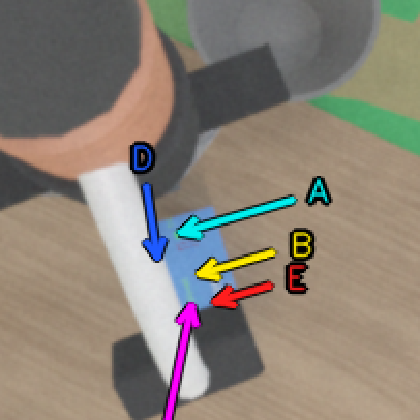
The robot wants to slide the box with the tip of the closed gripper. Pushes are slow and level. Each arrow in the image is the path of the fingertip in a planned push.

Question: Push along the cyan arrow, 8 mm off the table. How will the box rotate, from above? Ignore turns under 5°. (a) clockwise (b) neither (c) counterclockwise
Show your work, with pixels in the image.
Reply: The push goes from (292, 200) to (181, 232).
In the image, it goes mostly left.
The center of mass is at (198, 274).
The push's line passes above the center of mass.
Pushing left, above the center of mass, turns it counterclockwise.
Answer: c
